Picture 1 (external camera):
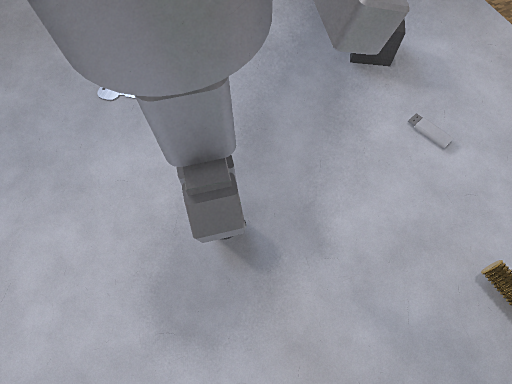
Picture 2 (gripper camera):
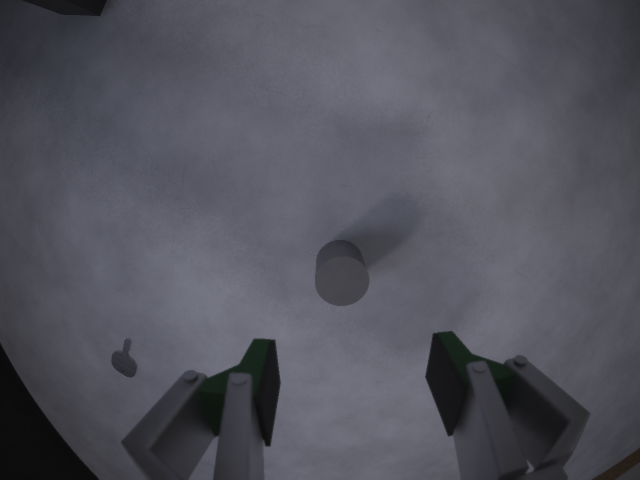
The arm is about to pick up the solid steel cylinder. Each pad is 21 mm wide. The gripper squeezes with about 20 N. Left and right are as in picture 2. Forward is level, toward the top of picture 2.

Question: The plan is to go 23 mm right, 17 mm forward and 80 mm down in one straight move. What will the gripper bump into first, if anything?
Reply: The solid steel cylinder
